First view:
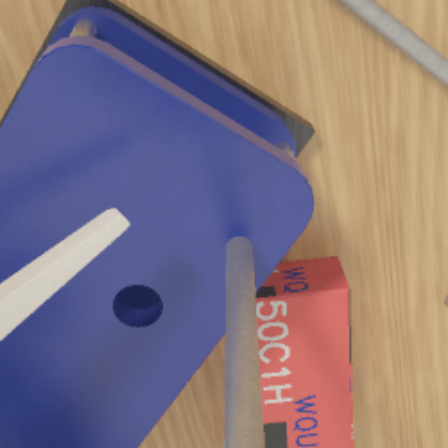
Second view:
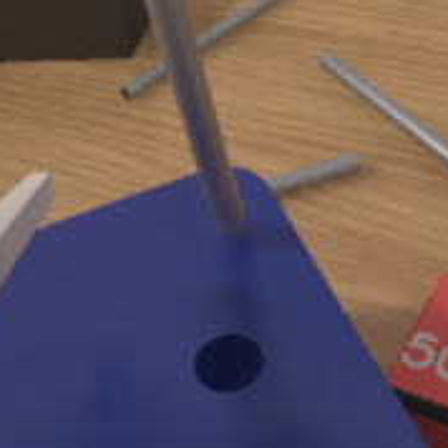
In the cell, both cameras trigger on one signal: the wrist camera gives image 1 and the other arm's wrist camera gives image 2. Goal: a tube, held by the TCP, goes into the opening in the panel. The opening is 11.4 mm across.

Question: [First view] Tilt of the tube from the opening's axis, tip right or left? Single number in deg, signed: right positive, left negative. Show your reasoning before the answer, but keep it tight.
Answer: Tip at (239, 248)
50 mm back along its center line: (242, 381)
If it were straight, that would be at (260, 393)
The difference has a component of 17.8 px left
At about 6.27 px/mm, that's 17.8 / 6.27 = 2.8 mm
Its back end leans asin(2.8 / 50) = 3° that way, so its tip points right
So: +3
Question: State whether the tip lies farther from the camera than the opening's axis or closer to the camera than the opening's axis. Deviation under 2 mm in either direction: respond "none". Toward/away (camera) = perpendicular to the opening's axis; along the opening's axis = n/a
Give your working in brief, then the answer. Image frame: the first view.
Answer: The first view: tip at (239, 248), opening at (137, 306)
The second view: tip at (231, 224), opening at (228, 362)
Let g be the gap along the axis, d the offset away from the first view's camera, and s the offset to the right in the first view
s ≈ 22.6 mm
In the first view it looks -14.2 mm out along the axis: 0.53 g + 0.84 d - 0.1 s = -14.2
In the second view it looks 23.6 mm out along the axis: 0.59 g - 0.61 d + 0.53 s = 23.6
Solving: g = 3.0 mm, d = -16.1 mm
So: Closer
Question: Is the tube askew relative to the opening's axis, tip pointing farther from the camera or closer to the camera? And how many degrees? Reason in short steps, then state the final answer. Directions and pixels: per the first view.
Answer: Tip at (239, 248)
50 mm back along its center line: (242, 381)
If it were straight, that would be at (260, 393)
The difference has a component of 11.7 px closer to the camera
At about 5.06 px/mm, that's 11.7 / 5.06 = 2.3 mm
Its back end leans asin(2.3 / 50) = 3° that way, so its tip points farther from the camera
So: Farther, 3 degrees
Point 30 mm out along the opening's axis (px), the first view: (130, 388)
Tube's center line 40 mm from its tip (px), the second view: (176, 39)
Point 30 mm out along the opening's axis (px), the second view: (195, 232)
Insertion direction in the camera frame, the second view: [0.06, 0.71, 0.70]
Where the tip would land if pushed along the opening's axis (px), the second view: (234, 236)
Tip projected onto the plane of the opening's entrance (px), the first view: (238, 241)
